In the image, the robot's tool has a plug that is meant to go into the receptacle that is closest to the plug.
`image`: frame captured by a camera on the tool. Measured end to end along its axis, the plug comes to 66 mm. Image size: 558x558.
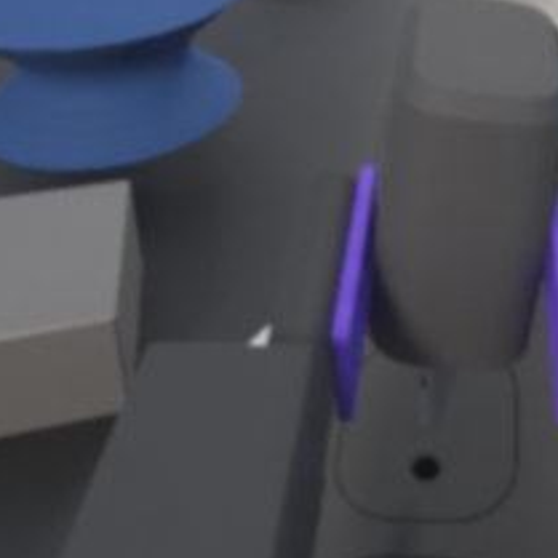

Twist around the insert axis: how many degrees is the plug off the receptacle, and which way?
2°, counterclockwise

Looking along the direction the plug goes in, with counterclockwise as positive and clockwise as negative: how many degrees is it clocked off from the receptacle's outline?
2°

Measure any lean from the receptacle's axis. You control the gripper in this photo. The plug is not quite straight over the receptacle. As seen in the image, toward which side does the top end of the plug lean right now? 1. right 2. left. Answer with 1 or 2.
1

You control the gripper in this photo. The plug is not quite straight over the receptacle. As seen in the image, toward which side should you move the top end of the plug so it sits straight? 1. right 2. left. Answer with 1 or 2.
2

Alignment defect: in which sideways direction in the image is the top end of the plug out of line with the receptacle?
Right

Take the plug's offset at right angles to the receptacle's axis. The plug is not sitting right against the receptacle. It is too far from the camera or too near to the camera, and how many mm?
Too near to the camera, by 3.0 mm.

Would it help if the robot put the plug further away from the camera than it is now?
Yes

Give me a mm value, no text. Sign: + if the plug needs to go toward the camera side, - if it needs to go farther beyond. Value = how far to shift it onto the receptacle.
-3.0

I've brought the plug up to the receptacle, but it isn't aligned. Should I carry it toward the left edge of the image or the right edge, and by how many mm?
The left edge, 0.9 mm

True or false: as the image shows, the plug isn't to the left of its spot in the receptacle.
True

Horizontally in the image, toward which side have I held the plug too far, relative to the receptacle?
The right.
